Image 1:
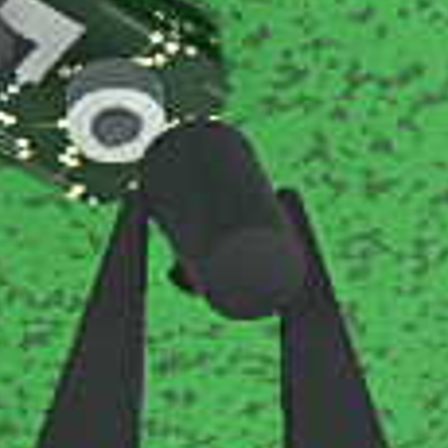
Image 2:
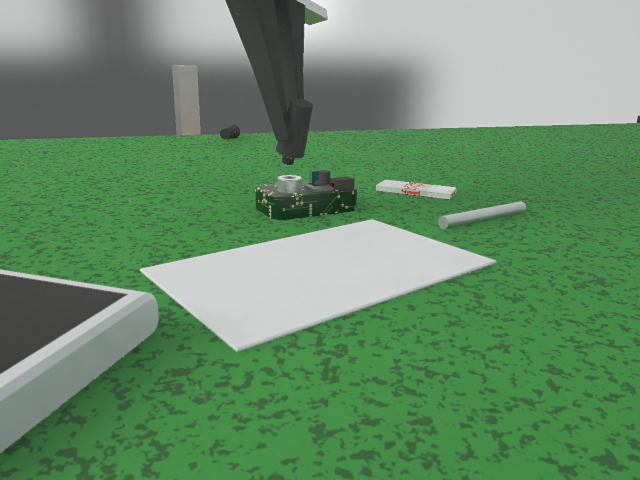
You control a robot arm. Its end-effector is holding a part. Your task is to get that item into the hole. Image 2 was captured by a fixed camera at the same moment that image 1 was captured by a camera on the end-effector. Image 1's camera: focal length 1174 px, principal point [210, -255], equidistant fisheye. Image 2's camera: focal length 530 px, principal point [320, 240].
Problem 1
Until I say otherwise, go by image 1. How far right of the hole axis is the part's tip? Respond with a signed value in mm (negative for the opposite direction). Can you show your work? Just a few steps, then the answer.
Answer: Tip at [187, 155], hole at [116, 128]
Gap along the axis ≈ 8.6 mm
Pushed straight in, it lands at [180, 108]
Its miss has a component of 66.2 px right
Scale that way ≈ 8.52 px/mm
Offset = 66.2 / 8.52 = 7.8 mm
Answer: 7.8
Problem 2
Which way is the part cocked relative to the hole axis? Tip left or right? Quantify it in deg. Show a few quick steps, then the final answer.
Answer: Tip at [187, 155]
20 mm back along its center line: [230, 233]
If it were straight, that would be at [205, 285]
The difference has a component of 29.2 px right
At about 10.37 px/mm, that's 29.2 / 10.37 = 2.8 mm
Its tail end leans asin(2.8 / 20) = 8° that way, so its tip points left
Answer: left, 8°
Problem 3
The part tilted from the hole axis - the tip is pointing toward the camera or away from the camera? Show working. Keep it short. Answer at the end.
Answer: Tip at [187, 155]
20 mm back along its center line: [230, 233]
If it were straight, that would be at [205, 285]
The difference has a component of 41.1 px toward the camera
At about 6.8 px/mm, that's 41.1 / 6.8 = 6.0 mm
Its tail end leans asin(6.0 / 20) = 17° that way, so its tip points away from the camera
Answer: away
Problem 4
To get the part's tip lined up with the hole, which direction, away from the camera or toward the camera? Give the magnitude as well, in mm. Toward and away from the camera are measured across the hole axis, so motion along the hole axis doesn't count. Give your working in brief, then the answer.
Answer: Image 1: tip at [187, 155], hole at [116, 128]
Image 2: tip at [287, 162], hole at [289, 177]
Let g be the gap along the axis, d the offset away from image 1's camera, and s the offset to the right in image 1
s ≈ 7.8 mm
In image 1 it looks 3.5 mm out along the axis: 0.64 g + 0.76 d - 0.03 s = 3.5
In image 2 it looks 6.8 mm out along the axis: 0.98 g + 0.08 d - 0.18 s = 6.8
Solving: g = 8.6 mm, d = -2.3 mm
Answer: away, 2.3 mm
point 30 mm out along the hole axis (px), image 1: [128, 317]
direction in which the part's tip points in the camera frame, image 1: [-0.22, -0.05, 0.97]
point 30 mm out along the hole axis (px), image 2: [289, 113]
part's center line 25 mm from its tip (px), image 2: [300, 111]
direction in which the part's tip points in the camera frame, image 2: [-0.25, 0.82, 0.52]
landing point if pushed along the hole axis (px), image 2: [287, 180]
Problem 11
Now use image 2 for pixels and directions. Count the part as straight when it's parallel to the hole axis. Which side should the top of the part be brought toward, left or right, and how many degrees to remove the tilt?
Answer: Left, 13°
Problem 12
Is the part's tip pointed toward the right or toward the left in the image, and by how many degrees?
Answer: Toward the left, 13°
